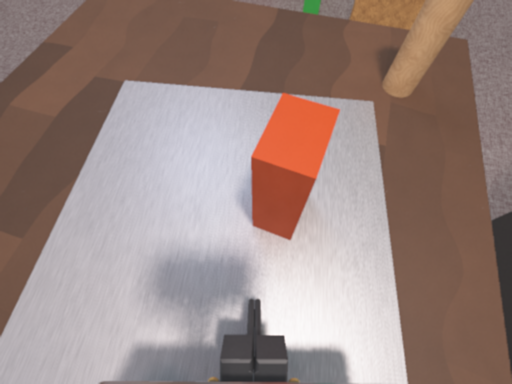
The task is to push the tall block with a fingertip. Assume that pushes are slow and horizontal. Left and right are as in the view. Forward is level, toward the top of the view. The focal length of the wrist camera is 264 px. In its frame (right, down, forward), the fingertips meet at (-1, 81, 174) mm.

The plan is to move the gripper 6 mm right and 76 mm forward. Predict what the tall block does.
It slides, and turns clockwise by about 30° (seen from above).

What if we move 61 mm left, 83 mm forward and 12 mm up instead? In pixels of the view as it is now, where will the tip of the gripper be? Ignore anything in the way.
(174, 193)

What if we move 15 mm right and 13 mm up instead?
(278, 314)

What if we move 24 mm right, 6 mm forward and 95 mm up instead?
(325, 283)

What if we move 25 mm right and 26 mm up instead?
(298, 313)
